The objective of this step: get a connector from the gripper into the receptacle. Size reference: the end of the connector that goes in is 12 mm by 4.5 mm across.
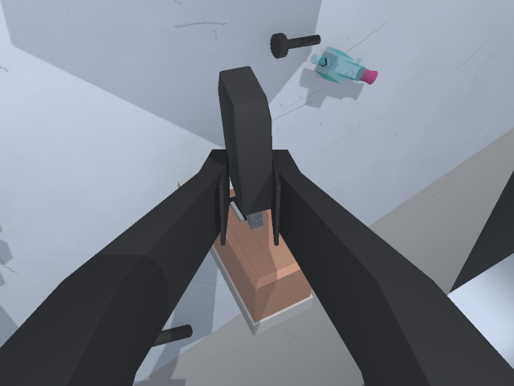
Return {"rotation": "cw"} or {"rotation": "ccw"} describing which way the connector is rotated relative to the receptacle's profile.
{"rotation": "cw"}
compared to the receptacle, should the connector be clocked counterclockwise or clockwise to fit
counterclockwise
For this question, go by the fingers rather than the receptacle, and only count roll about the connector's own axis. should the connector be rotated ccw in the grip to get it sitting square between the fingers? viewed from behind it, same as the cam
no
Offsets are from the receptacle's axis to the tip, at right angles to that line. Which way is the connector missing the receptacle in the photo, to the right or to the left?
It's missing it to the right.
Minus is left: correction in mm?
-4.6 mm
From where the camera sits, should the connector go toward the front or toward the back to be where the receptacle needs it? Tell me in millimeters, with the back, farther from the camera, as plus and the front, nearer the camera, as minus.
+8.4 mm
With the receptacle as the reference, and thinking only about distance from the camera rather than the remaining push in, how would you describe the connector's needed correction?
Further from the camera
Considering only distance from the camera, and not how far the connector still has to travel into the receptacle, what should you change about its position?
Move it farther from the camera
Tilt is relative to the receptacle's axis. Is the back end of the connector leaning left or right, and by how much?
Left, 3°
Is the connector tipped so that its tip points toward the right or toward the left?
Its tip points toward the right.
